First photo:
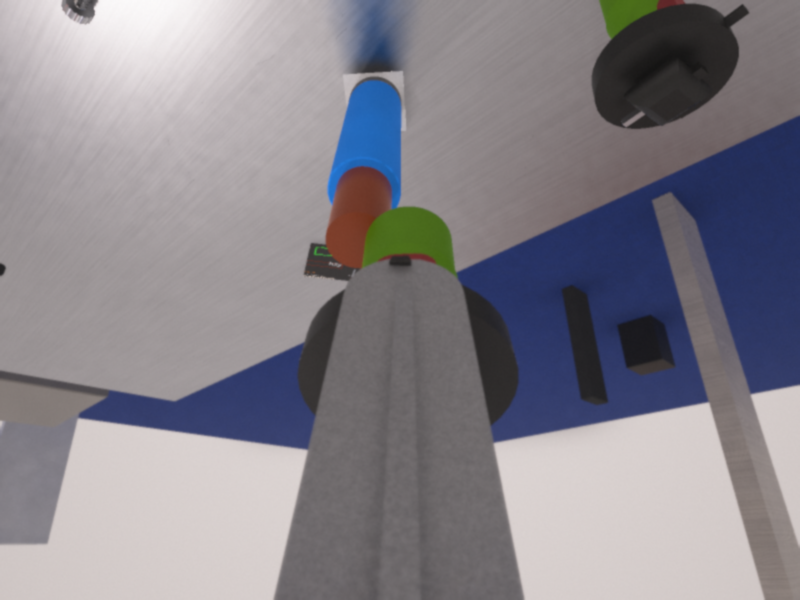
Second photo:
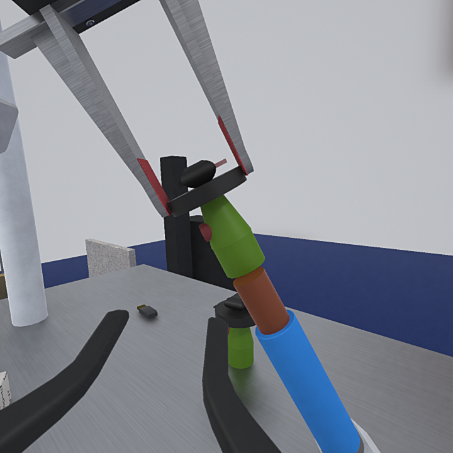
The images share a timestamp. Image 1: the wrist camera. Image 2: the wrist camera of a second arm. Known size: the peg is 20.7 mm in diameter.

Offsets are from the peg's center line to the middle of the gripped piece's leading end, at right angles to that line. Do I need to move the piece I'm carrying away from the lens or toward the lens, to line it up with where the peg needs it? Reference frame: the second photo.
I need to move it toward the lens.

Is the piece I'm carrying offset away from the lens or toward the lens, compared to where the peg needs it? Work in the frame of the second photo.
It's offset away from the lens.

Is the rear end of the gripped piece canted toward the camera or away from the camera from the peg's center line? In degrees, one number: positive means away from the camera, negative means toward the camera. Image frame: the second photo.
-1
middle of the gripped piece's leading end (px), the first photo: [408, 244]
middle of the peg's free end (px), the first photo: [357, 241]
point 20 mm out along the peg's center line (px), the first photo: [353, 277]
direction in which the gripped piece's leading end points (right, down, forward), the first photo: [0.01, -0.63, 0.77]
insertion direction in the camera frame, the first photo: [0.00, -0.61, 0.79]
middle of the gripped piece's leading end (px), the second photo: [245, 266]
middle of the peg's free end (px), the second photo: [248, 276]
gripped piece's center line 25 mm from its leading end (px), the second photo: [228, 233]
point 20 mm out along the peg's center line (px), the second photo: [232, 247]
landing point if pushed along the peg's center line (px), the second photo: [246, 267]
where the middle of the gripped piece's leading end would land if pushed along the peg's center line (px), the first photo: [408, 243]
